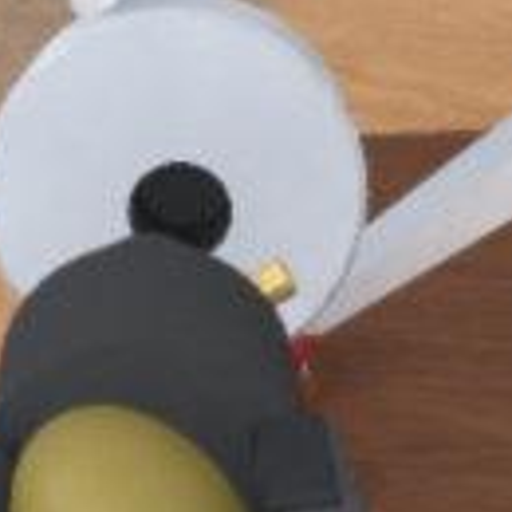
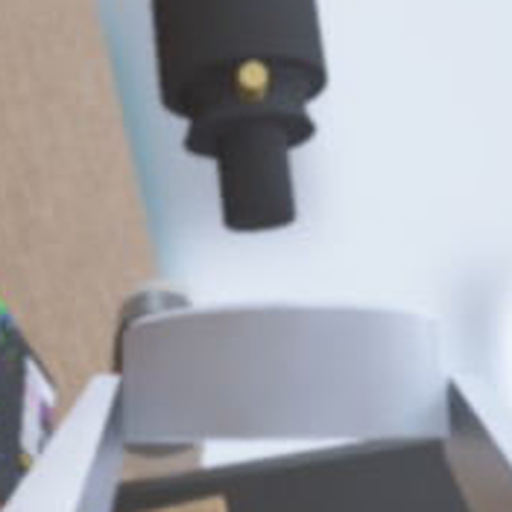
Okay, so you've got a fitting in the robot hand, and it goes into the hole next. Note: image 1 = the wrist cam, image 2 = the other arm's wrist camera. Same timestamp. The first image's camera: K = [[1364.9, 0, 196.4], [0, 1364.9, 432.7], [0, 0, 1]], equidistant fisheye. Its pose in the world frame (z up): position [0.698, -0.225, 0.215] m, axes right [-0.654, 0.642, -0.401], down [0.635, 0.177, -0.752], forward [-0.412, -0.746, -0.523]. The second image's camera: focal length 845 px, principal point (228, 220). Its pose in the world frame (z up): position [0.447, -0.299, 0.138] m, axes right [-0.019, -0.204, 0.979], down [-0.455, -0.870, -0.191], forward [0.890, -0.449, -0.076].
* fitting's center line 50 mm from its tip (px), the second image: (234, 13)
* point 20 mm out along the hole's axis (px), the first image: (173, 253)
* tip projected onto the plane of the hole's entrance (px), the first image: (157, 232)
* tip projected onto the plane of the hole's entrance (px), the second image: (263, 329)
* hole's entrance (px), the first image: (179, 212)
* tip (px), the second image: (260, 223)
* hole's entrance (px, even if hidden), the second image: (269, 325)
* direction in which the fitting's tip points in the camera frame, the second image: [0.11, 0.96, -0.24]
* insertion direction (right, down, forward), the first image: [0.04, -0.45, 0.89]
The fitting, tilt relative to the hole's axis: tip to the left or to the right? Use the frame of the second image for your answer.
right
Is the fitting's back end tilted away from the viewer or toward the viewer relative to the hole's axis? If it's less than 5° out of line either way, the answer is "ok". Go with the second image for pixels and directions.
ok
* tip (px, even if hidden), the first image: (147, 280)
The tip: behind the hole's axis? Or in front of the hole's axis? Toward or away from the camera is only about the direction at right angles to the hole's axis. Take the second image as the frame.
behind
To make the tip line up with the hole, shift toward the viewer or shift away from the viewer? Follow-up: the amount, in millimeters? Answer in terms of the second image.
toward, 4.8 mm
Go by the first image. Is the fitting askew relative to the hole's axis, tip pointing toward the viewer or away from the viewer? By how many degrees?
toward, 3.1°
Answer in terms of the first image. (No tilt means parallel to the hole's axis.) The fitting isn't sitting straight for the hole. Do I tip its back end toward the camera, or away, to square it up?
Toward
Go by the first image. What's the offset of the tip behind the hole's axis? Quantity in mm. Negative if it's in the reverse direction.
4.0
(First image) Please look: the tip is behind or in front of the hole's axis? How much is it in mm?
behind, 4.0 mm
